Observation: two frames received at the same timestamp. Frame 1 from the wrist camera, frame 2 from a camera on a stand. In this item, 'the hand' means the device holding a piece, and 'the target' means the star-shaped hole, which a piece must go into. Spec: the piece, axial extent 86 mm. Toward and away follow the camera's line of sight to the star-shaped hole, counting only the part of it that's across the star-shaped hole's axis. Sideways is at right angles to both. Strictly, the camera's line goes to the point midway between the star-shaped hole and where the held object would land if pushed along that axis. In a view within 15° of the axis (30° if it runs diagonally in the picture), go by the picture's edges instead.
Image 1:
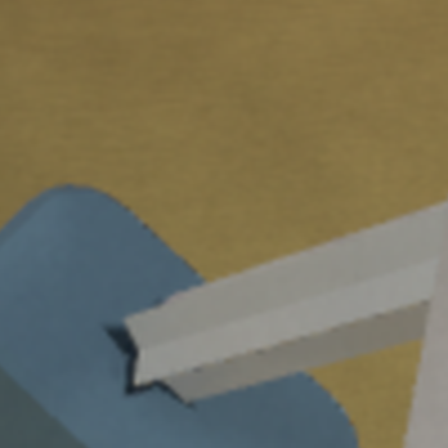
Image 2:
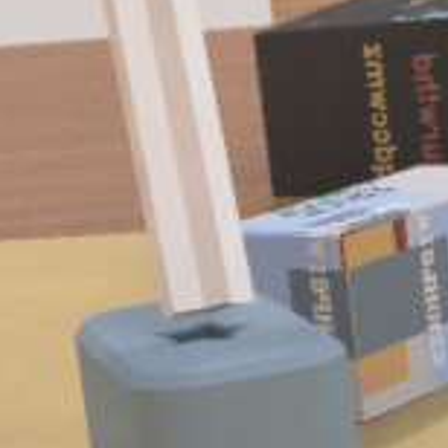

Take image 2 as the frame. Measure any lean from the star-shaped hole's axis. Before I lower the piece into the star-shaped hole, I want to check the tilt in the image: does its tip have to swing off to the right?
No
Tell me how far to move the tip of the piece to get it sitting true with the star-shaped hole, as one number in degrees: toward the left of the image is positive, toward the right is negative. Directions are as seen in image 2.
4°
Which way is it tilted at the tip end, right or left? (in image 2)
right
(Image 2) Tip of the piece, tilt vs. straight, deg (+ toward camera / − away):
16°
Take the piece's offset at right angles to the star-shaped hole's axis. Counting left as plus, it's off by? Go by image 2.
-1.0 mm
